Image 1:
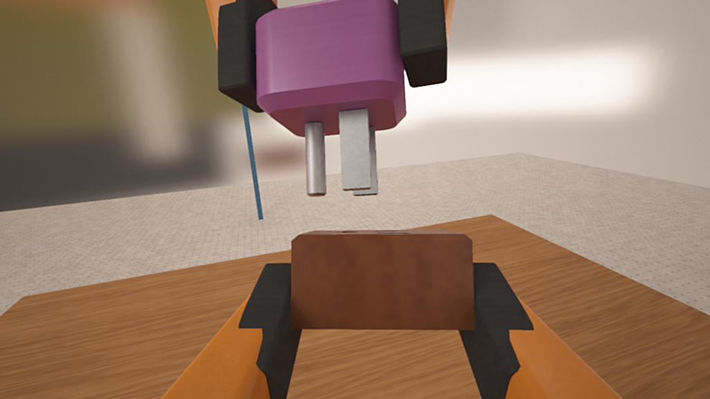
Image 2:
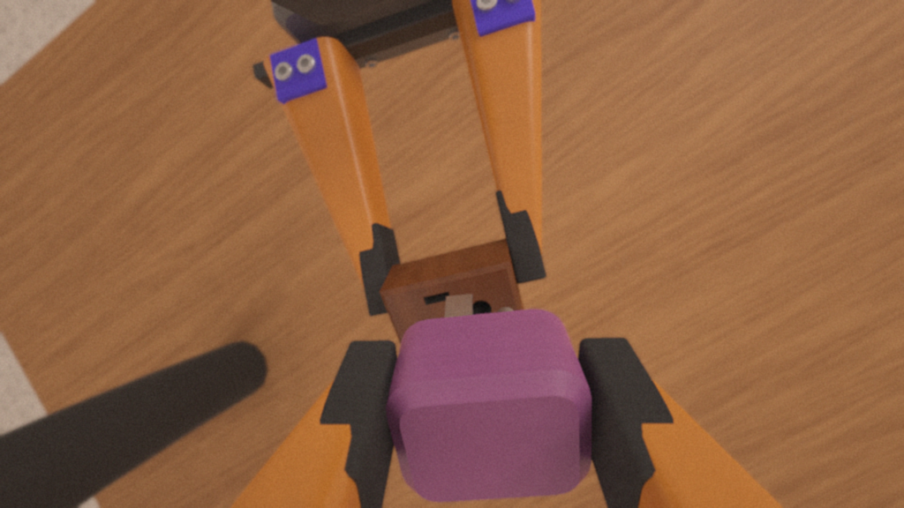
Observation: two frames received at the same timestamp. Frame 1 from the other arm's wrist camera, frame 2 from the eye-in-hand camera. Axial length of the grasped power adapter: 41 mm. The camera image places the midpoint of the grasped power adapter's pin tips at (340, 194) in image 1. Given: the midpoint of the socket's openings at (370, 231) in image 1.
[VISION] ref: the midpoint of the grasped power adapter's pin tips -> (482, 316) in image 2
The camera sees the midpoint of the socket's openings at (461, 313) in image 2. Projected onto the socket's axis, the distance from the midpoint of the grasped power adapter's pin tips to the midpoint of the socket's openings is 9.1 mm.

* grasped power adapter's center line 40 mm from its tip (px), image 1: (334, 35)
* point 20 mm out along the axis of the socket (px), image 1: (369, 151)
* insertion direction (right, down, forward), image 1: [0.01, 1.00, -0.06]
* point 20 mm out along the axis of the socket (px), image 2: (456, 357)
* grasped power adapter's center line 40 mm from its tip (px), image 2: (491, 448)
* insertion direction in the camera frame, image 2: [0.07, -0.38, 0.92]
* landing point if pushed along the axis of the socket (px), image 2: (482, 299)
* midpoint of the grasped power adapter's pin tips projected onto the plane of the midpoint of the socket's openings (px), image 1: (340, 232)
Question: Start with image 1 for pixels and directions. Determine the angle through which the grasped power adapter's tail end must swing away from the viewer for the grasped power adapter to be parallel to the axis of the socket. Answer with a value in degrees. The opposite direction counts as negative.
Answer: -1.9
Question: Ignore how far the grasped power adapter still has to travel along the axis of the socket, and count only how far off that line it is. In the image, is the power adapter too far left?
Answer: Yes
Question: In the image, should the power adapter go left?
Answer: No
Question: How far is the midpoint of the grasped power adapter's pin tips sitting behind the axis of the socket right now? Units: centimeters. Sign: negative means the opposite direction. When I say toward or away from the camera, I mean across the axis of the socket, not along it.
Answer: -0.28
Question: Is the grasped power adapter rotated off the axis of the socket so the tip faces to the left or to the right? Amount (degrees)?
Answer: right, 2.0°
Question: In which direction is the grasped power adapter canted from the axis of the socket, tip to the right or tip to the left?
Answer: right
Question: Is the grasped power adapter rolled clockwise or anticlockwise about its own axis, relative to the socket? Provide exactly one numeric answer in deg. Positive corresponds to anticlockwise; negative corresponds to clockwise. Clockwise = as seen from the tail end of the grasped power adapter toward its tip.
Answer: -8.5
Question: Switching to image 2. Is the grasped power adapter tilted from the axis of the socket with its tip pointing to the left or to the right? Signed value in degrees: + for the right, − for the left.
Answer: -2.5
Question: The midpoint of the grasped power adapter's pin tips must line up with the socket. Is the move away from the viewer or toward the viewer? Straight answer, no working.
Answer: away
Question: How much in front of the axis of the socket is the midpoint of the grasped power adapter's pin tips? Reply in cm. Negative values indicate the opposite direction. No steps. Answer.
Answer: 0.51
